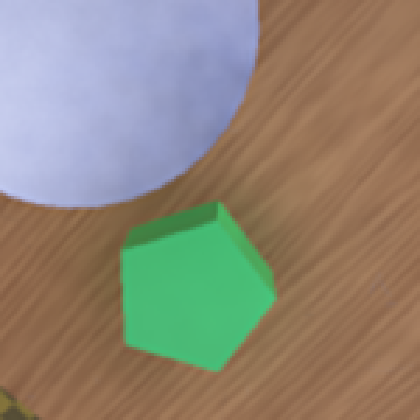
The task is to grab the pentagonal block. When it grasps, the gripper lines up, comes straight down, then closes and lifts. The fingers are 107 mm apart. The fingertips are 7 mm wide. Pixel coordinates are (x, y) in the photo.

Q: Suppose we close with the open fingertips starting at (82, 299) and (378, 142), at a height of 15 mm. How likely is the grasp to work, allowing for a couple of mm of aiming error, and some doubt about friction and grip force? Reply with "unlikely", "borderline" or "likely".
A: borderline
